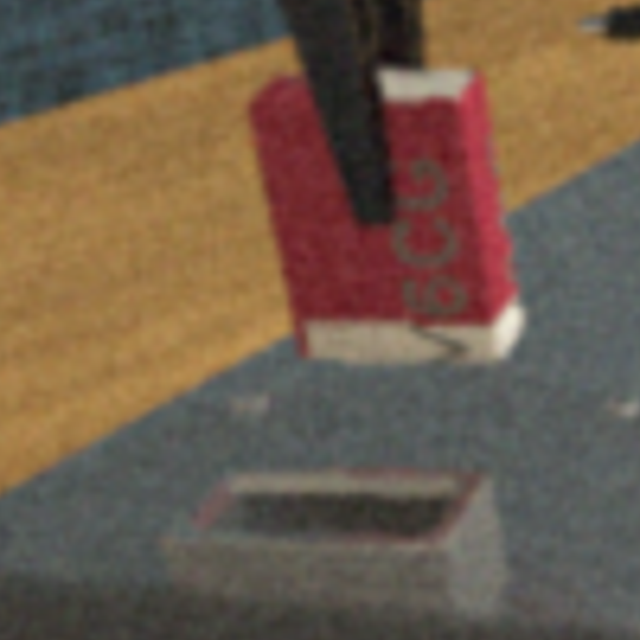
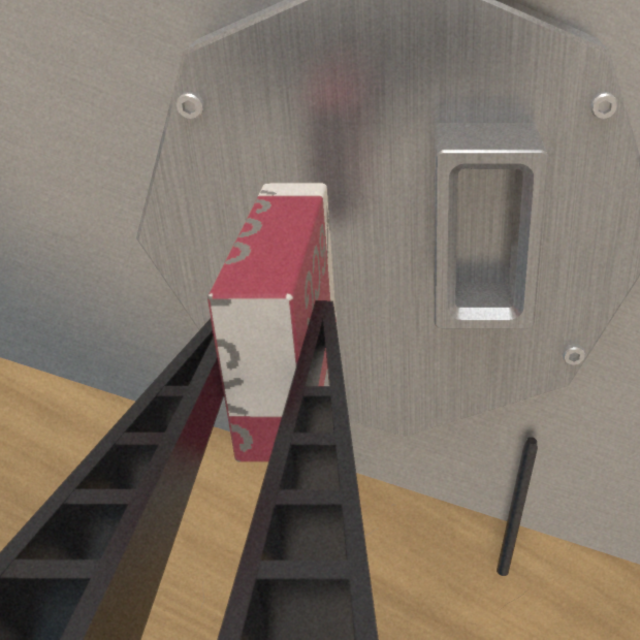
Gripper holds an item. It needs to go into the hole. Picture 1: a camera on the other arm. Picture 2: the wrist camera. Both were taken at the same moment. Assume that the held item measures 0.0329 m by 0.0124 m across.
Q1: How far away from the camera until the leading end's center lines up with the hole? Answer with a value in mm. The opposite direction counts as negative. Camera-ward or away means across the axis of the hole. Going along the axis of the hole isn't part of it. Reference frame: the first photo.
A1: -34.8
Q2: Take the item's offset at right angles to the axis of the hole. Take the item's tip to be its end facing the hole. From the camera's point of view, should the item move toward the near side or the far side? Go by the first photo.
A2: Toward the near side.
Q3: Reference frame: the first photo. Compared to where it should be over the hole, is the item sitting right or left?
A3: right
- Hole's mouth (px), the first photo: [326, 504]
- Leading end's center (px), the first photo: [412, 344]
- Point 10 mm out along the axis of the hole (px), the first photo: [312, 441]
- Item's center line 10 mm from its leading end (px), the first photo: [400, 283]
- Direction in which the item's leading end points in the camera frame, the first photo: [0.10, 0.82, 0.57]
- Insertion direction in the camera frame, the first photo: [0.10, 0.82, 0.57]
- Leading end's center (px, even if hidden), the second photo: [301, 256]
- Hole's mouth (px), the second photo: [488, 246]
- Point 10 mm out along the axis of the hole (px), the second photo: [491, 270]
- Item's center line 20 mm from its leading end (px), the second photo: [284, 310]
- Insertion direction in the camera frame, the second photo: [0.00, -0.47, 0.88]
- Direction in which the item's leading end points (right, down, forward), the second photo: [0.00, -0.47, 0.88]
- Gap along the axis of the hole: 6.7 mm
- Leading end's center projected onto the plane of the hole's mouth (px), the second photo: [306, 240]
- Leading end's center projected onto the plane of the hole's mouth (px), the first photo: [419, 383]
